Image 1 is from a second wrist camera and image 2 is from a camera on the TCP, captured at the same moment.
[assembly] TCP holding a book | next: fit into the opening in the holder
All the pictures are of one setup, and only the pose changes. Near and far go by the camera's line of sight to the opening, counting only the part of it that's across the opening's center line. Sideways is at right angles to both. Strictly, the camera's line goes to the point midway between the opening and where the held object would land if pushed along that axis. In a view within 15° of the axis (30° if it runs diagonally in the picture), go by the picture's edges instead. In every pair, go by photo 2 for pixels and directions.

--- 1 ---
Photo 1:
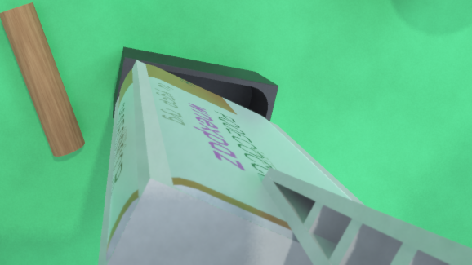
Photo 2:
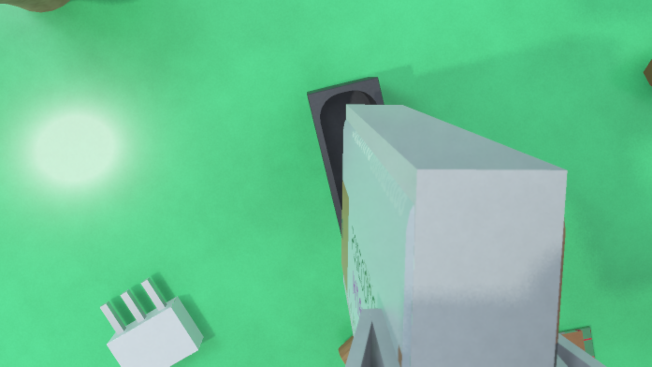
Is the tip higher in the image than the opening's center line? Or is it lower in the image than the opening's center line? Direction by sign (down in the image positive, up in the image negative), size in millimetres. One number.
4

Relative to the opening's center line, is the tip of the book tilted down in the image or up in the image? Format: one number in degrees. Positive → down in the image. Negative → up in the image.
-1

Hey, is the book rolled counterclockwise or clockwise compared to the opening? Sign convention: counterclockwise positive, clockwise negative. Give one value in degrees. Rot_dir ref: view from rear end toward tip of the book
-14
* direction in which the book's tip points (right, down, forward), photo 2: [-0.02, -0.12, 0.99]
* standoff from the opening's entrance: 24 mm

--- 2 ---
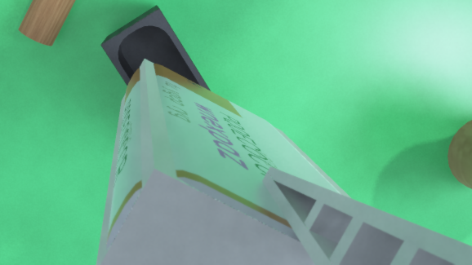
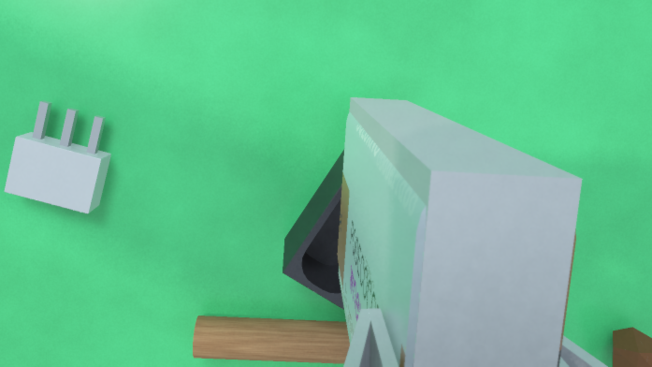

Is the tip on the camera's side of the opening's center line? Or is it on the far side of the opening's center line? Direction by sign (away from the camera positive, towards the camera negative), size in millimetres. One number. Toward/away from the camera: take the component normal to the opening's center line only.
-11

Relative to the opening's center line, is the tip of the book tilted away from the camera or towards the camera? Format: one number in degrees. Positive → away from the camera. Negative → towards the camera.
1

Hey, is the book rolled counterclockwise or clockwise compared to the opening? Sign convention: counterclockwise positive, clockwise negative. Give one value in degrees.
30
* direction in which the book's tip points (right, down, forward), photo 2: [-0.02, -0.14, 0.99]
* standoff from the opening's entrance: 7 mm

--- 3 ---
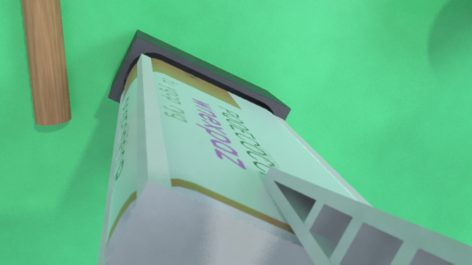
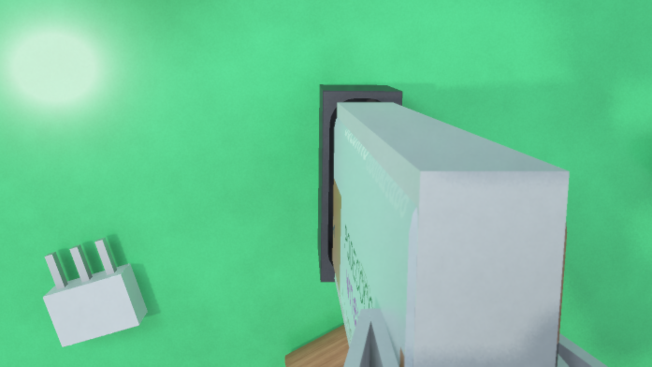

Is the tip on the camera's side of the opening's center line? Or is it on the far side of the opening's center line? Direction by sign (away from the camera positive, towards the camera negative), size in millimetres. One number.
0

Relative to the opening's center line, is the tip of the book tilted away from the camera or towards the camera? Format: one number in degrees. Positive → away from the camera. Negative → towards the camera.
0

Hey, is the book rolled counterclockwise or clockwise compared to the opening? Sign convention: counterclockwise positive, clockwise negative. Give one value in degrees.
0
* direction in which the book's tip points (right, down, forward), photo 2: [-0.05, -0.13, 0.99]
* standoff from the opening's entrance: 6 mm
